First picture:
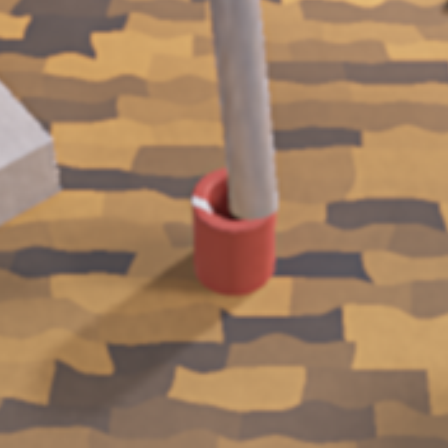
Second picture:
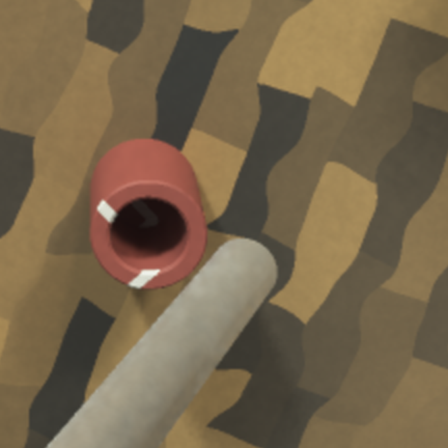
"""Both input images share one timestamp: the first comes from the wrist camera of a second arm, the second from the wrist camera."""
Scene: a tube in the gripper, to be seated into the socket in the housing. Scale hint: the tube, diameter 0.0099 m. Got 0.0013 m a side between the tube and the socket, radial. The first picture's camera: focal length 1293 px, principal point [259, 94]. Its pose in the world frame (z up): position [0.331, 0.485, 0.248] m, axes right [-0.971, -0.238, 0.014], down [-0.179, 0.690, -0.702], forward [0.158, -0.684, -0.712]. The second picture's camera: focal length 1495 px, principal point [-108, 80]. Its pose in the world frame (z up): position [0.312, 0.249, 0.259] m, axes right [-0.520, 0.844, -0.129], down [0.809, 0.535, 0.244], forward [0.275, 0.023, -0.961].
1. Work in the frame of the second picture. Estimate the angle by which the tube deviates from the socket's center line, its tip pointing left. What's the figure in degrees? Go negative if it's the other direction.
-19

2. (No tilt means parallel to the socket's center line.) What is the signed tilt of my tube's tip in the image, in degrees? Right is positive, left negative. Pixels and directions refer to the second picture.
19°

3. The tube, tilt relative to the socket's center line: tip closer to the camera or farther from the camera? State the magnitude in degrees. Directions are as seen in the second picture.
farther, 5°
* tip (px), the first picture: [254, 207]
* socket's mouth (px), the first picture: [234, 197]
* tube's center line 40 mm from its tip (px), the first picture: [237, 32]
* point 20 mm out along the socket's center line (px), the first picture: [234, 137]
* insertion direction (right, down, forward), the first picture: [-0.01, 0.70, 0.71]
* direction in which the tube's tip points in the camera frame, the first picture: [0.08, 0.89, 0.44]
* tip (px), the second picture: [245, 269]
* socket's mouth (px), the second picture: [148, 236]
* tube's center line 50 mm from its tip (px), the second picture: [144, 396]
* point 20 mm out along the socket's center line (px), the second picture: [153, 281]
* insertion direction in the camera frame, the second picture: [0.13, -0.24, 0.96]
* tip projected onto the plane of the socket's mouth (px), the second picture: [237, 239]
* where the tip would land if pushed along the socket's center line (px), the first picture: [253, 245]

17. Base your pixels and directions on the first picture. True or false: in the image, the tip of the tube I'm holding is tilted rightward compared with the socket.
True

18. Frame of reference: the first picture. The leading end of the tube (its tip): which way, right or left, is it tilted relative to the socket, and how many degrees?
Right, 5°
